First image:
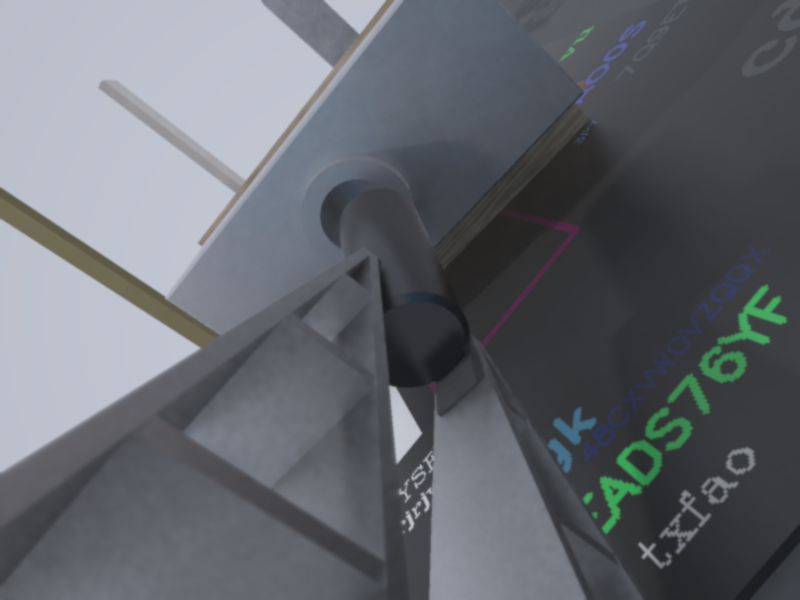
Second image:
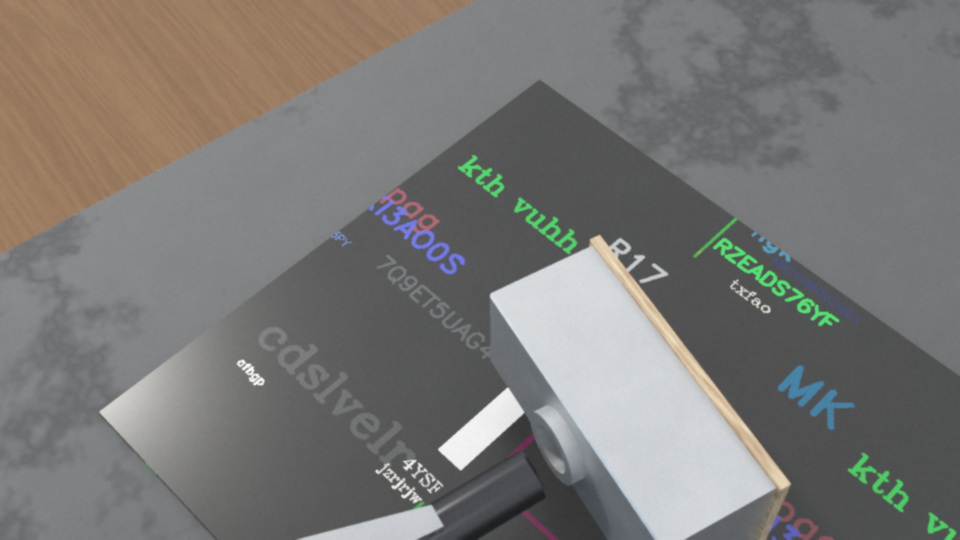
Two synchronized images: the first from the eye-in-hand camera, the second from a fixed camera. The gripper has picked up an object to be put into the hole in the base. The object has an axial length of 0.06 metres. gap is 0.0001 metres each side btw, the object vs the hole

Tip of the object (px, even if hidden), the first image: x=379, y=225
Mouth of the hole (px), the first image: x=358, y=217
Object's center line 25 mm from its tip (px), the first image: x=390, y=265
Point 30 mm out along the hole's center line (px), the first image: x=356, y=254
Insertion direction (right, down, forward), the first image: [-0.05, -0.45, 0.89]
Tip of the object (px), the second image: x=534, y=473
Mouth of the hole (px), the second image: x=550, y=448
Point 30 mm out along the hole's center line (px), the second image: x=487, y=481
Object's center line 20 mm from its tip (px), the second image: x=492, y=498
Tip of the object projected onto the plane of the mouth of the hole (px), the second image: x=556, y=461
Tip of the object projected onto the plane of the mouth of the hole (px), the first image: x=378, y=213
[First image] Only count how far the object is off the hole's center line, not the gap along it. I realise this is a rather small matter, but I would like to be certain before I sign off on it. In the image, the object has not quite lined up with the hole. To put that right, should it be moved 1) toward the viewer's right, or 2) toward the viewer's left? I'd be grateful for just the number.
2
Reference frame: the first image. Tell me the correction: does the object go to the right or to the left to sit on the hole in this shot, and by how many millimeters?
To the left, 5.9 millimeters
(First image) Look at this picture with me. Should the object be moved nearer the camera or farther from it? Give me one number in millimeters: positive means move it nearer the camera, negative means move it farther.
-1.3 mm
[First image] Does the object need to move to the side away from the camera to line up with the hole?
Yes
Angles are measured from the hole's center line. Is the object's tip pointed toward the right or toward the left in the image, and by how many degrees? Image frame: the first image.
Toward the left, 6°
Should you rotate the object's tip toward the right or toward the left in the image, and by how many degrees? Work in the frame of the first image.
Toward the right, 6°
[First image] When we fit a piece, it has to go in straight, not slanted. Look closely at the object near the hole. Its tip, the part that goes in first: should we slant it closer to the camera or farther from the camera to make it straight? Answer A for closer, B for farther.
B
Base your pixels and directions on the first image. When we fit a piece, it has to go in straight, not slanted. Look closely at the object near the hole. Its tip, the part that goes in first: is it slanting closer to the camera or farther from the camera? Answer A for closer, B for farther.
A
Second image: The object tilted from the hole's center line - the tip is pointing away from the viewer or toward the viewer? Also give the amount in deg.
Toward, 6 deg
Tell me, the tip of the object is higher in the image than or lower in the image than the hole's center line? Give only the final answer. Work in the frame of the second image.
Lower
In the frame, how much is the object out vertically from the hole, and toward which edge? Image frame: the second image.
5.8 mm, toward the bottom edge
